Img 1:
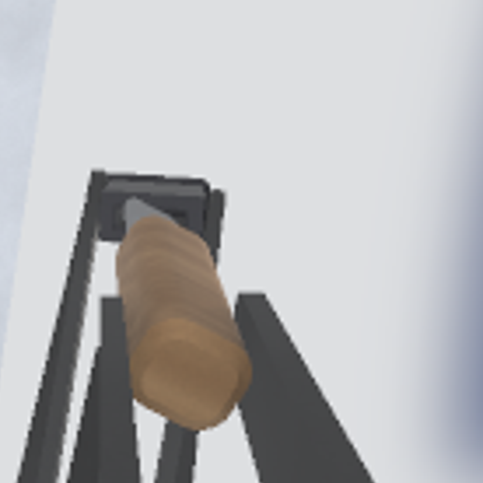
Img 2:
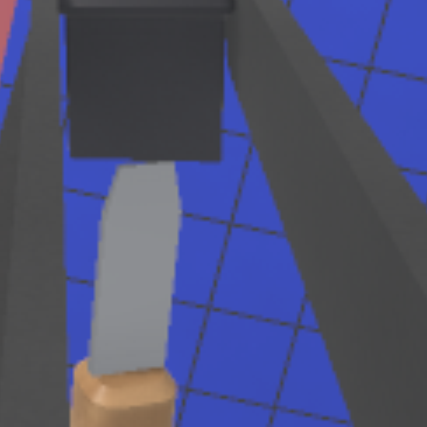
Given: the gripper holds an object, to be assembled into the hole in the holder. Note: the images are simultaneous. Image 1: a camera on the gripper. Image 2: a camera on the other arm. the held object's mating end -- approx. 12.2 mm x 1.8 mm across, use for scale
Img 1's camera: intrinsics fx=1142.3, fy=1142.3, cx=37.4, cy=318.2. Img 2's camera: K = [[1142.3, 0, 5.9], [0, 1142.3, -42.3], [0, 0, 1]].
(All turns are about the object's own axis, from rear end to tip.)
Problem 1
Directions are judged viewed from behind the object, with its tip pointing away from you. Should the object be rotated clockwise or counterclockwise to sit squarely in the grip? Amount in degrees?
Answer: Counterclockwise, 30 degrees

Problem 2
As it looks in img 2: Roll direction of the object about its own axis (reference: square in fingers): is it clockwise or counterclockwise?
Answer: Counterclockwise

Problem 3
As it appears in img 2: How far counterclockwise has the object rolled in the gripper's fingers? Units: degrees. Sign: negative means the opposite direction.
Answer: 30
